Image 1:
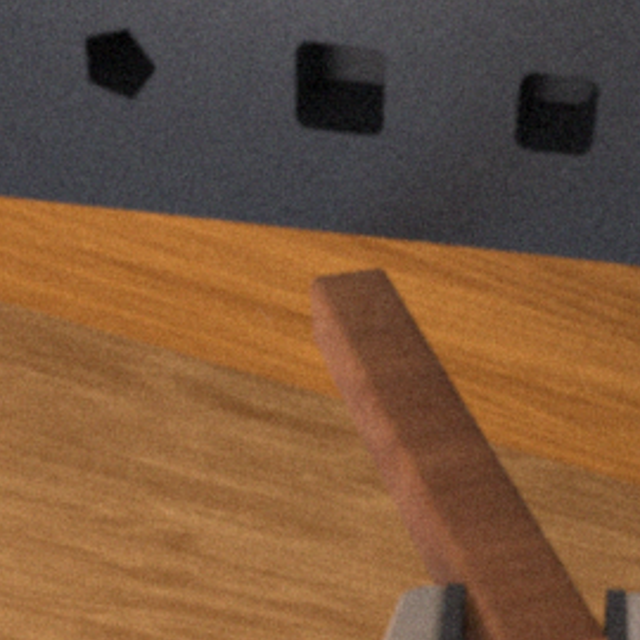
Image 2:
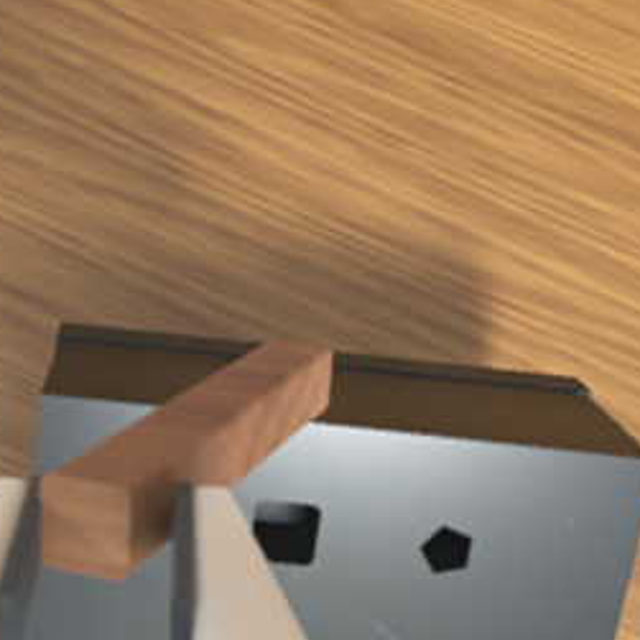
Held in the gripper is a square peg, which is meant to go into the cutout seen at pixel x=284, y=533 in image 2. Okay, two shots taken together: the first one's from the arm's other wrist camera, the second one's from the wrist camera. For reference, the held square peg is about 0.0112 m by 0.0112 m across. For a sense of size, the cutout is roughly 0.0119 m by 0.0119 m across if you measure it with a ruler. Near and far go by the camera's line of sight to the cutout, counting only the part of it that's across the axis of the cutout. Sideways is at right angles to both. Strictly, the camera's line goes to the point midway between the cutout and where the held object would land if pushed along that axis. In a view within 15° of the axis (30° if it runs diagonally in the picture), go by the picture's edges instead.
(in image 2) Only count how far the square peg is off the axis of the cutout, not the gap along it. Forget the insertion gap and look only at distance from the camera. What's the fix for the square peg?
Move it away from the camera.
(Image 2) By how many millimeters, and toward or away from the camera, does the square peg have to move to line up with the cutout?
28.8 mm away from the camera.
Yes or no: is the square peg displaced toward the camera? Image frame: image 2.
Yes
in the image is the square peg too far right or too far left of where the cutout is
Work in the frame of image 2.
too far right
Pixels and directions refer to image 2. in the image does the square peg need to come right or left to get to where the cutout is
left
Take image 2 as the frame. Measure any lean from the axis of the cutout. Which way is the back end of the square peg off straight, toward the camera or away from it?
Toward the camera, by 8.4°.
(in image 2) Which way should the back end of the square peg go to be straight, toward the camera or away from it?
Away from the camera, by 8.4°.
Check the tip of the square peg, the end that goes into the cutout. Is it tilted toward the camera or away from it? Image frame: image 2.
Away from it
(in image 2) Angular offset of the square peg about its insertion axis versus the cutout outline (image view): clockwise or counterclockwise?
counterclockwise
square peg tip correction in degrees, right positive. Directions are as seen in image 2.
-20.4
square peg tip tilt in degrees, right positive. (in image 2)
20.4
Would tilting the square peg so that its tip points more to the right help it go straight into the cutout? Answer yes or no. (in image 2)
no
